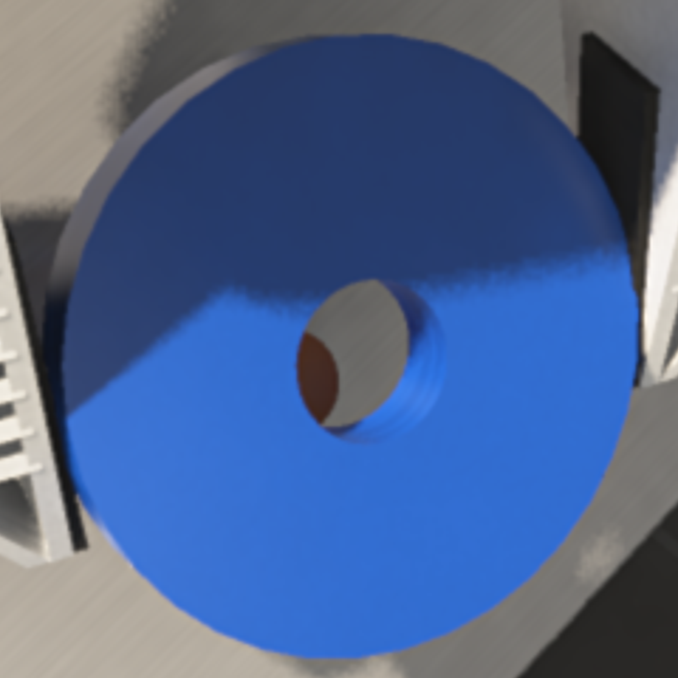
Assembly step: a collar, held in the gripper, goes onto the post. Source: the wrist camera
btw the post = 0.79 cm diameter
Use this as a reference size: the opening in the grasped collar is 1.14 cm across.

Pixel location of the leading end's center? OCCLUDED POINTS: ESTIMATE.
(337, 349)
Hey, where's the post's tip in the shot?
(291, 382)
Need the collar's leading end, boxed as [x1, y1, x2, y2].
[40, 35, 592, 629]
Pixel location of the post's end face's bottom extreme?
(292, 435)
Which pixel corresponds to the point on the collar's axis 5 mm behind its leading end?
(365, 360)
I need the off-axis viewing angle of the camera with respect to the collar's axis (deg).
24°
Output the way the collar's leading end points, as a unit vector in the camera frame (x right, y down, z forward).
[-0.42, -0.28, 0.86]
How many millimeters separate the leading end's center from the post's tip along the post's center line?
4.6 mm
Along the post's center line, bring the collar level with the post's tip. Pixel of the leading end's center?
(310, 349)
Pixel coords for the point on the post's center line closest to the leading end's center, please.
(318, 383)
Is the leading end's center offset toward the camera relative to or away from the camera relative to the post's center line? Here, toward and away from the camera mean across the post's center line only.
Away
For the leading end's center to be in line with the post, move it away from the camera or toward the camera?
Toward
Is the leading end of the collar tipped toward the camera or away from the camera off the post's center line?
Away
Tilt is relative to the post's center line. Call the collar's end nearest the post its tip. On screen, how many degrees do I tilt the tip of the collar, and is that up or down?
9°, down
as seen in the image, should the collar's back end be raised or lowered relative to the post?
it should be raised.
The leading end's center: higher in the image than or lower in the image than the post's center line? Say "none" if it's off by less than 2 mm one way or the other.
Higher
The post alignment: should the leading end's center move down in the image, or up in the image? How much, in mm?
Down, 2.5 mm
